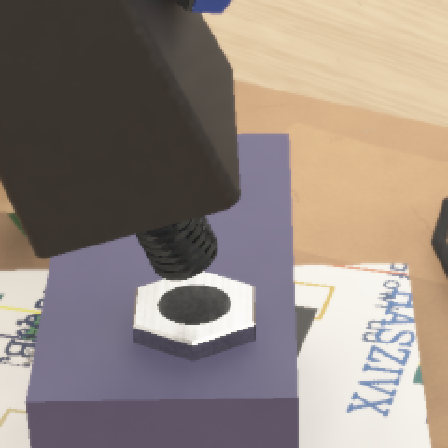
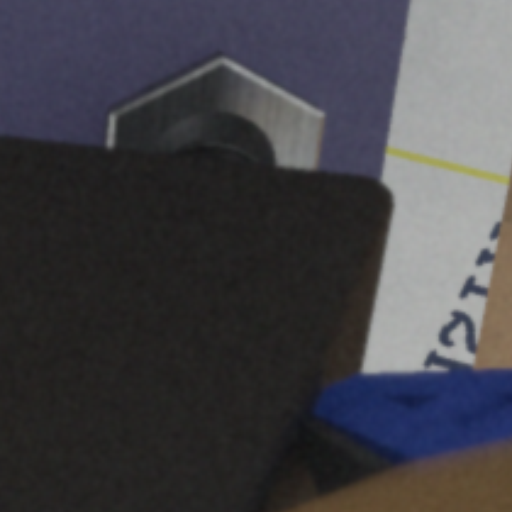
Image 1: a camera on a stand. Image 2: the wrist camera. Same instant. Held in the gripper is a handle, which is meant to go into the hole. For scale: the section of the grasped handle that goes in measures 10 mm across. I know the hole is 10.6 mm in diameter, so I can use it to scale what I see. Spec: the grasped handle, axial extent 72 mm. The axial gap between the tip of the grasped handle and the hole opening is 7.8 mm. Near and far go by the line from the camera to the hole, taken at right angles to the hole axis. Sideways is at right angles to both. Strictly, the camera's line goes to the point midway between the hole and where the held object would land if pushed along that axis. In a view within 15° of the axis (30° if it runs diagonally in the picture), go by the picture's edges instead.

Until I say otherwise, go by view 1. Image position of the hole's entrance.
(194, 304)
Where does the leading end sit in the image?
(186, 256)
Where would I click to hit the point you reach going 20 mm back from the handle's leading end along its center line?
(135, 158)
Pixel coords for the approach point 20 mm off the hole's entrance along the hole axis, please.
(188, 181)
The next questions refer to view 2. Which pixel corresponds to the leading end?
(213, 189)
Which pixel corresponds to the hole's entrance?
(210, 170)
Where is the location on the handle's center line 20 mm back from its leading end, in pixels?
(157, 318)
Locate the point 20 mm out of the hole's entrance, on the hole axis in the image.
(247, 239)
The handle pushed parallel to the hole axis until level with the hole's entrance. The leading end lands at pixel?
(200, 165)
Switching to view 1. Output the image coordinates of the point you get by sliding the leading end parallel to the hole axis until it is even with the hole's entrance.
(188, 302)
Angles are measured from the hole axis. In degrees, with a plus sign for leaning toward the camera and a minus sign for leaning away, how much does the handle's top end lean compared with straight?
+14°
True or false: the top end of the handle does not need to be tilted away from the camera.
False
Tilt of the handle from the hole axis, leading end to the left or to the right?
right
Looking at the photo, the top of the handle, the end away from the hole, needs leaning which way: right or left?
right
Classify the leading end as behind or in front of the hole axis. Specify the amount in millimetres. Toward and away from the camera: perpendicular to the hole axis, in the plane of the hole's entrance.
0.6 mm behind
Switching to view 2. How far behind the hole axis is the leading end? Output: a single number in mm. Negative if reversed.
-0.9
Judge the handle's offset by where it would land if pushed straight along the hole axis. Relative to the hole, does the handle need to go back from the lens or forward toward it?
Back from the lens, 0.9 mm.
